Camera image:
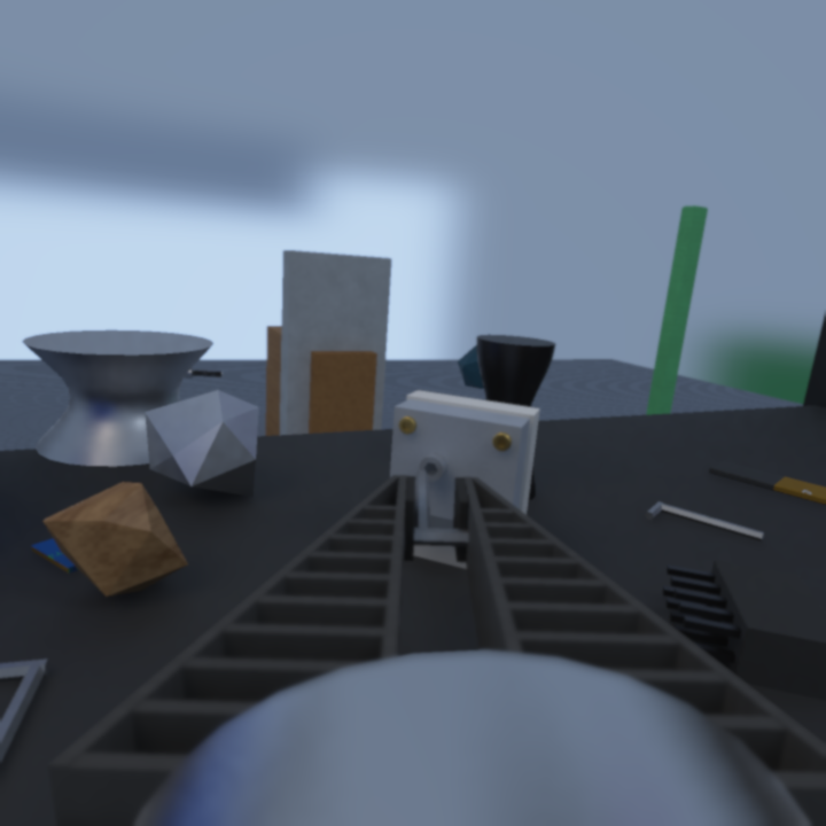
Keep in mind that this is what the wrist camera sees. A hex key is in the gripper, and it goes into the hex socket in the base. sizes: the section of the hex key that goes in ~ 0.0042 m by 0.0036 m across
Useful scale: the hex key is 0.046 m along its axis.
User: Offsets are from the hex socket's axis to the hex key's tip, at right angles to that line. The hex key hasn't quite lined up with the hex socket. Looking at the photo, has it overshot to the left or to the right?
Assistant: It has overshot to the left.
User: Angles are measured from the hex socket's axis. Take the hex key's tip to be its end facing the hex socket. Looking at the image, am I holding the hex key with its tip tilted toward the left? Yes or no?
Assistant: Yes
